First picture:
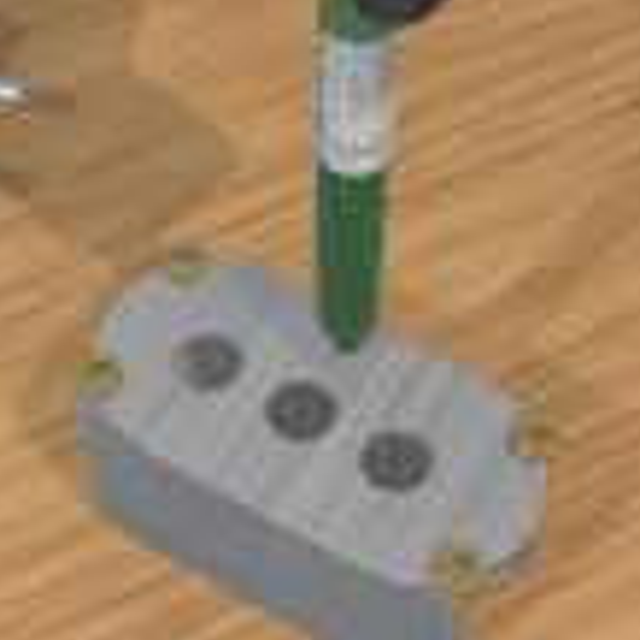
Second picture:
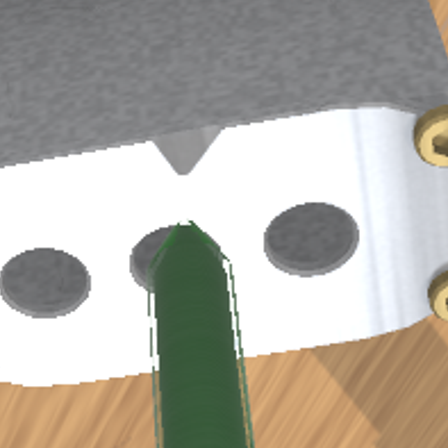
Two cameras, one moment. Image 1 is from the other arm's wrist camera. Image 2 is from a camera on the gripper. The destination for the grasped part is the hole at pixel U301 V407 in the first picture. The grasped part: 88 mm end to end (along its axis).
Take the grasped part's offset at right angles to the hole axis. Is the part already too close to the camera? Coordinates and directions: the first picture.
No

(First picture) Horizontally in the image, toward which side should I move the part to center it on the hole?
The left.
